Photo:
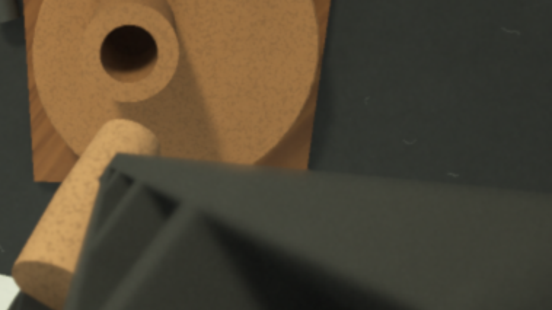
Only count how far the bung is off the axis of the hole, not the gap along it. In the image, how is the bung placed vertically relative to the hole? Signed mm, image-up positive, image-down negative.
-2.2 mm

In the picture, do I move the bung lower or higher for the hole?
Move it higher in the picture.

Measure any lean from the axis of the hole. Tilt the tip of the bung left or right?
Left

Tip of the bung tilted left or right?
Right

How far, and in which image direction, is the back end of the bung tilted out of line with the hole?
17° to the left

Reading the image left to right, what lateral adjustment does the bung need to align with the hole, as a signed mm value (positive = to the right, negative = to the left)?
-3.5 mm

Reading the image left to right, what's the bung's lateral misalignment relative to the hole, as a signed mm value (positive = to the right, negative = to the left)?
+3.5 mm

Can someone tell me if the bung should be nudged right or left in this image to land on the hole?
It should be nudged left.

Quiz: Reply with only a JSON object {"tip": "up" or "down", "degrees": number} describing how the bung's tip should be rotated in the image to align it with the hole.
{"tip": "down", "degrees": 26}

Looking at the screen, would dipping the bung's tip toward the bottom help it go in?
Yes

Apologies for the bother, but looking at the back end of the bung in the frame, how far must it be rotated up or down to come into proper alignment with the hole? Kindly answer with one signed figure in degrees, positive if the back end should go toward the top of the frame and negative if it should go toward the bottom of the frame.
+26°
